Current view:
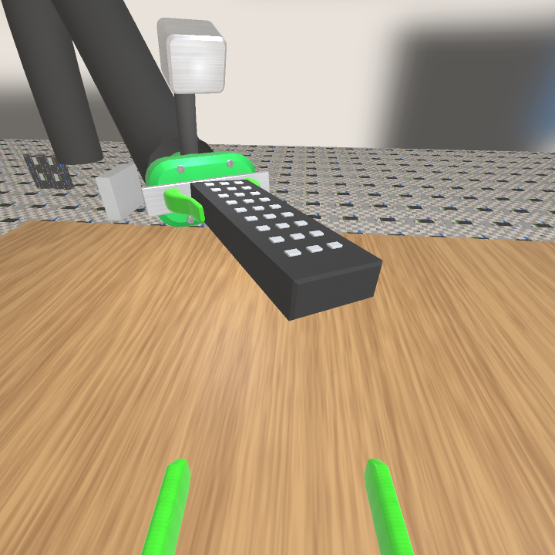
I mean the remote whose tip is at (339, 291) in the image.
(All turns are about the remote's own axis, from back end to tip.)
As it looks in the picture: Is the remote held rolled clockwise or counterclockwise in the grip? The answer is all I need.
Clockwise
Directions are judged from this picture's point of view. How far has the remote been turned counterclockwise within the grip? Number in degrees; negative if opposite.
-5
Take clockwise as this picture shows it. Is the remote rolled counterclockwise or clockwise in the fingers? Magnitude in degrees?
5° clockwise
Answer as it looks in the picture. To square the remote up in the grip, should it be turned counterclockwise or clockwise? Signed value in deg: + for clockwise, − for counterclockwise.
-5
